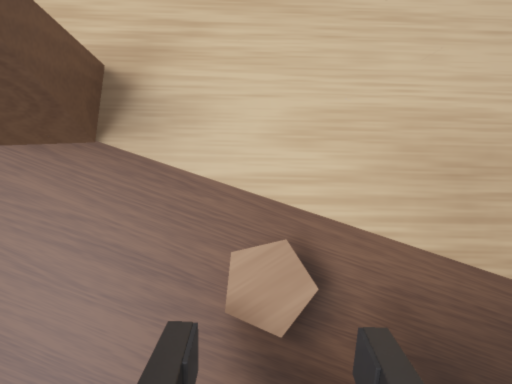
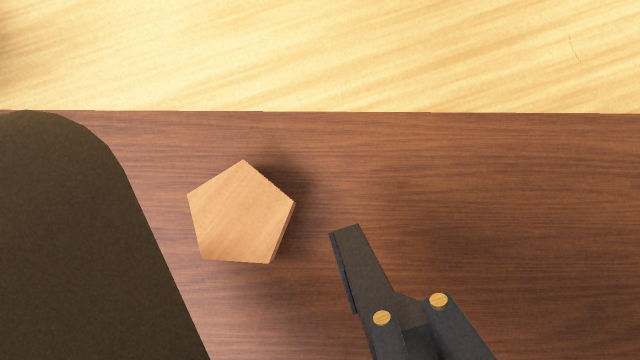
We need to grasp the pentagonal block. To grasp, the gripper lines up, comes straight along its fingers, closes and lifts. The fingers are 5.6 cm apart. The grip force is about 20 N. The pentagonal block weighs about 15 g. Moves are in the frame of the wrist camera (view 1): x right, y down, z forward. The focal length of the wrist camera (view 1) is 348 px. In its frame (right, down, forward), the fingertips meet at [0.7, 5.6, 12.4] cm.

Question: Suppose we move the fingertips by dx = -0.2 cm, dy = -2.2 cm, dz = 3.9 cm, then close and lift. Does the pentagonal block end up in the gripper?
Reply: Yes

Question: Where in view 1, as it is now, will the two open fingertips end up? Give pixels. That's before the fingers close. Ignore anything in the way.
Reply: [208, 263] and [327, 267]

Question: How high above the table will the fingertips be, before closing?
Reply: 1.1 cm

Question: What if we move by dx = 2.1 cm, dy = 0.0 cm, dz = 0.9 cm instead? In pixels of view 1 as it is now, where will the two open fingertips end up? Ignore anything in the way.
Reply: [255, 335] and [401, 340]
